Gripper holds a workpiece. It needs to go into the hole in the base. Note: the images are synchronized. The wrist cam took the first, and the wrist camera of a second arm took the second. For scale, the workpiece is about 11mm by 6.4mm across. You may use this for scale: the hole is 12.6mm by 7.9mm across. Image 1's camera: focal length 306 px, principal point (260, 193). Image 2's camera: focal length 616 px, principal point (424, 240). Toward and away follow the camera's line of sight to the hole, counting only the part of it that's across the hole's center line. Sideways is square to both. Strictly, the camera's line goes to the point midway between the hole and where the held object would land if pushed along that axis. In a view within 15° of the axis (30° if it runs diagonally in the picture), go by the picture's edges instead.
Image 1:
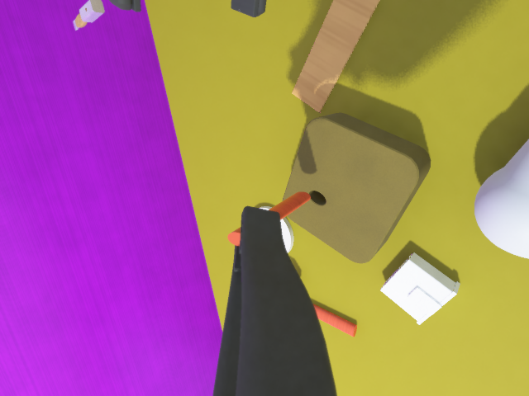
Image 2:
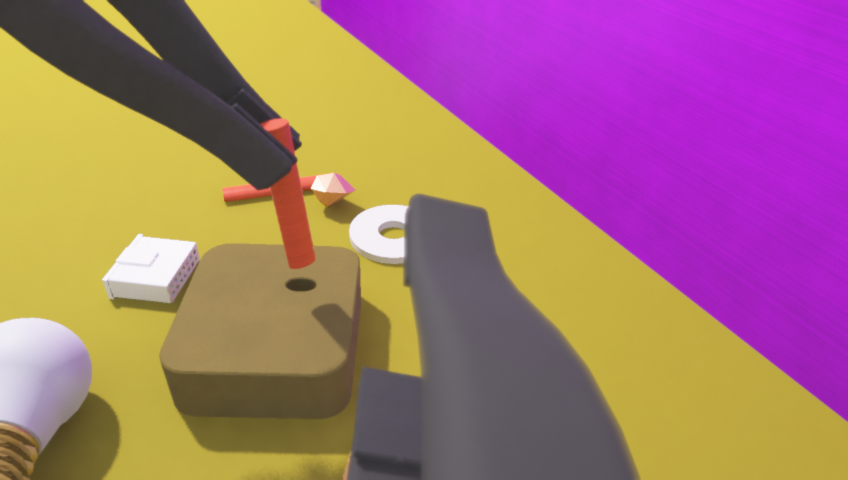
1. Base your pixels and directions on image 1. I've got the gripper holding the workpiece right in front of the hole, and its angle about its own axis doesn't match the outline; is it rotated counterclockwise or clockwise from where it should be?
It's rotated 30° counterclockwise from where it should be.

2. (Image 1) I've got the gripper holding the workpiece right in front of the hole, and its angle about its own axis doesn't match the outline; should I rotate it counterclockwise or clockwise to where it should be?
Rotate it 30° clockwise.

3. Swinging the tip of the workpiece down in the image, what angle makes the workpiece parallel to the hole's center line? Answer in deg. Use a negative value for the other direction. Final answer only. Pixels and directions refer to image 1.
2

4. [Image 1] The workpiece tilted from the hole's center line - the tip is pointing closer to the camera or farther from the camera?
farther

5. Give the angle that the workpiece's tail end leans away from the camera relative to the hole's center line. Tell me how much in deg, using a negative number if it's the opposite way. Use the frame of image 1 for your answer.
-5

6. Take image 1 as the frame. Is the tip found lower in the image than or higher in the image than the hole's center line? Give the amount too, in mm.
higher, 5.1 mm

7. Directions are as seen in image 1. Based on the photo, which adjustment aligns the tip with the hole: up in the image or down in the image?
down

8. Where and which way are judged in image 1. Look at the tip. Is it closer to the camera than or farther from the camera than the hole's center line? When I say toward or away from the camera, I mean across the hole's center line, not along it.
closer

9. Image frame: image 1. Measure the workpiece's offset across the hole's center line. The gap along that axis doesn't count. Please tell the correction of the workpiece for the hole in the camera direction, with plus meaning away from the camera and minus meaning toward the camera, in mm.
+3.0 mm

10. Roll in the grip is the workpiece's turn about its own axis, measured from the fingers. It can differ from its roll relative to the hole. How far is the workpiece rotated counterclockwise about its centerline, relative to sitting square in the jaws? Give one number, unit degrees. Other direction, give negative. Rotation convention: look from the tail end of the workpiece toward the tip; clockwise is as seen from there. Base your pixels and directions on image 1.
30
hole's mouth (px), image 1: (317, 197)
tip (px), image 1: (302, 196)
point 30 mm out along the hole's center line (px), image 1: (289, 214)
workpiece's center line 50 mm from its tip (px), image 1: (252, 229)
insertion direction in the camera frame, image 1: [0.63, -0.29, 0.72]
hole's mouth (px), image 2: (301, 284)
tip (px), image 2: (302, 262)
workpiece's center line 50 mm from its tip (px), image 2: (278, 153)
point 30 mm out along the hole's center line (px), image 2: (295, 225)
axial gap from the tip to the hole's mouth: 16.4 mm
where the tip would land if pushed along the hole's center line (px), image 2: (305, 293)
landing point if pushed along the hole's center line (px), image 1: (316, 188)

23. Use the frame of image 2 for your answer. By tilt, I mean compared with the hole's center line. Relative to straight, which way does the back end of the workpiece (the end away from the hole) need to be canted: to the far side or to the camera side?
Far side

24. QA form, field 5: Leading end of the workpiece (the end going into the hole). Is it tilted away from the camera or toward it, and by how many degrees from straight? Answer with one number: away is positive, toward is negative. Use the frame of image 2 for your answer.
2°

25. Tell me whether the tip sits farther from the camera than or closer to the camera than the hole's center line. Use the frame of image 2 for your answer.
closer
